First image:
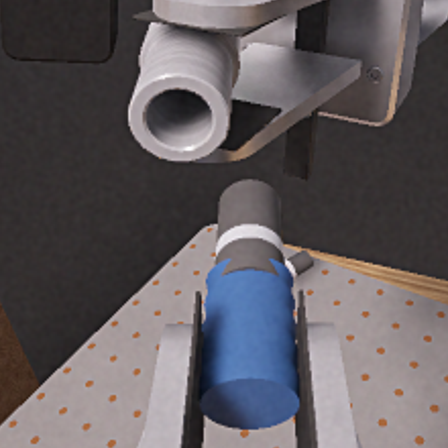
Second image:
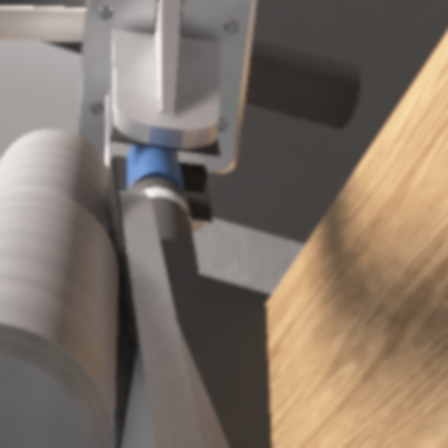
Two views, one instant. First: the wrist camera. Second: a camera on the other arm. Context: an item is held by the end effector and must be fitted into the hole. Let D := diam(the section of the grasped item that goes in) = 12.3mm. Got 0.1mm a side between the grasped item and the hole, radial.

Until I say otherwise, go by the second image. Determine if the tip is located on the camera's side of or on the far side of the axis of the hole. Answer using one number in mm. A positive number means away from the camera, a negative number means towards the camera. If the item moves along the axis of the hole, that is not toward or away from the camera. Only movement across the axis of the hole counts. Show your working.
The second image: tip at (161, 272), hole at (54, 183)
The first image: tip at (250, 203), hole at (179, 120)
Let g be the gap along the axis, d the offset away from the second image's camera, and s the offset to the right in the second image
s ≈ 18.5 mm
In the second image it looks -9.1 mm out along the axis: 0.45 g - 0.88 d + 0.16 s = -9.1
In the first image it looks 16.9 mm across the axis (right is positive): 0.98 d + 0.18 s = 16.9
Solving: g = 0.3 mm, d = 13.8 mm
So: +13.8
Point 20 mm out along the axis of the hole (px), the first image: (166, 183)
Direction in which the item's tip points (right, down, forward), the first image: [-0.02, -0.47, 0.88]
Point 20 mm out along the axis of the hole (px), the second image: (65, 136)
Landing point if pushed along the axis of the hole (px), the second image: (162, 273)
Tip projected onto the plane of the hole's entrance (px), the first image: (250, 203)
